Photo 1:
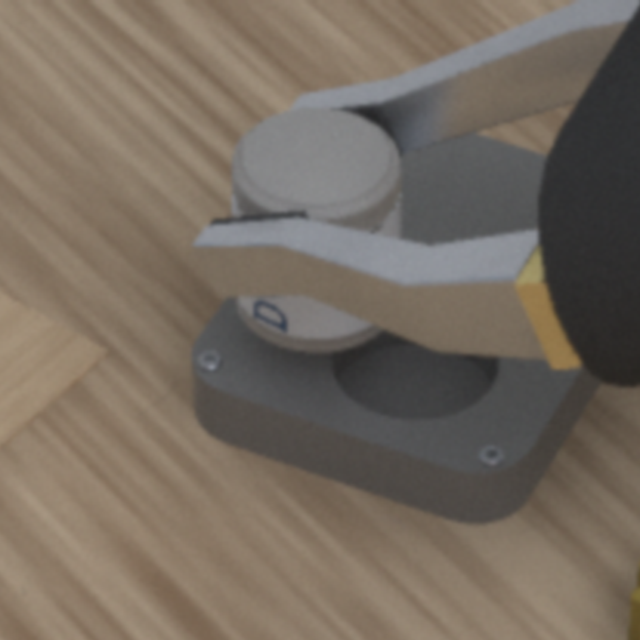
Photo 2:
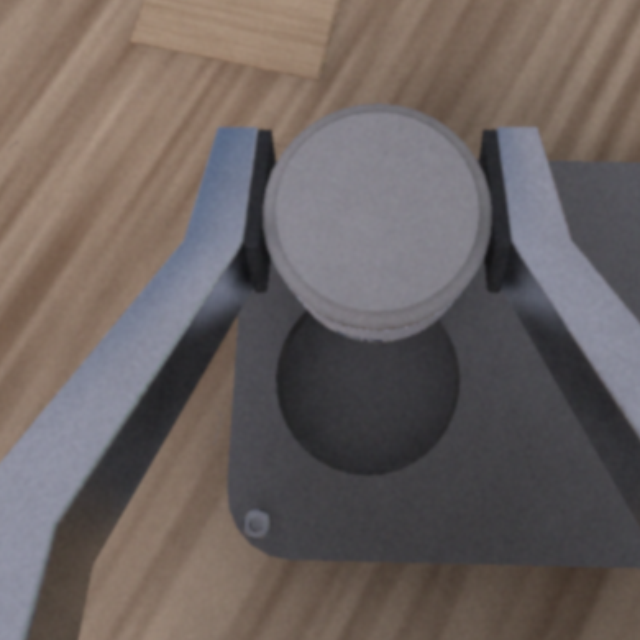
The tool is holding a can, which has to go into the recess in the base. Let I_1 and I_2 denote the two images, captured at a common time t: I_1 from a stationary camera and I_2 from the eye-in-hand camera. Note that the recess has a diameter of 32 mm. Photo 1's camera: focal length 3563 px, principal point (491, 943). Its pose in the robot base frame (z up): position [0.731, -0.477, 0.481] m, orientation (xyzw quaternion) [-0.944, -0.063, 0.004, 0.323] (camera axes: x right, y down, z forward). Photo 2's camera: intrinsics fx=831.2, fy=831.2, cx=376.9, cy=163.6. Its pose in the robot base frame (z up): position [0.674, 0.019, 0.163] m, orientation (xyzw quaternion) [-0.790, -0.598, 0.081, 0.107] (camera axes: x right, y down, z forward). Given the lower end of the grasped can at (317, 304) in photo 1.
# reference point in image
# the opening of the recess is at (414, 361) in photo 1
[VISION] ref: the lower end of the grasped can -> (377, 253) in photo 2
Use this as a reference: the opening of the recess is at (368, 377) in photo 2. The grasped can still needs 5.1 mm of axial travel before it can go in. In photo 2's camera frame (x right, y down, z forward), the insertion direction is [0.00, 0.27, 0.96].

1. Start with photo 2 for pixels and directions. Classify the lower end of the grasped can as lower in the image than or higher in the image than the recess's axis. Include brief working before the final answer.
Leading end at (377, 253), recess at (368, 377)
Gap along the axis ≈ 5.1 mm
Pushed straight in, it lands at (377, 257)
Its miss has a component of 120.0 px up in the image
Scale that way ≈ 5.72 px/mm
Offset = 120.0 / 5.72 = 21.0 mm
=> Higher
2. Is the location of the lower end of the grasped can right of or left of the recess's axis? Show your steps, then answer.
Leading end at (377, 253), recess at (368, 377)
Gap along the axis ≈ 5.1 mm
Pushed straight in, it lands at (377, 257)
Its miss has a component of 9.2 px right
Scale that way ≈ 5.65 px/mm
Offset = 9.2 / 5.65 = 1.6 mm
=> Right
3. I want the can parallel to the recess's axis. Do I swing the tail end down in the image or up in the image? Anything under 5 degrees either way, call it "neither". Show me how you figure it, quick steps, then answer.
Leading end at (377, 253)
30 mm back along its center line: (377, 217)
If it were straight, that would be at (377, 217)
The difference has a component of 0.0 px up in the image
At about 7.03 px/mm, that's 0.0 / 7.03 = 0.0 mm
Its tail end leans asin(0.0 / 30) = 0° that way
=> neither
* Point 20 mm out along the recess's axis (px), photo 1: (416, 281)
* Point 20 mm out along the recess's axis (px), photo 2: (366, 375)
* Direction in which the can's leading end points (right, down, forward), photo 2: [0.00, 0.27, 0.96]
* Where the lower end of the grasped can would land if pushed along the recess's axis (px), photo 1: (317, 324)
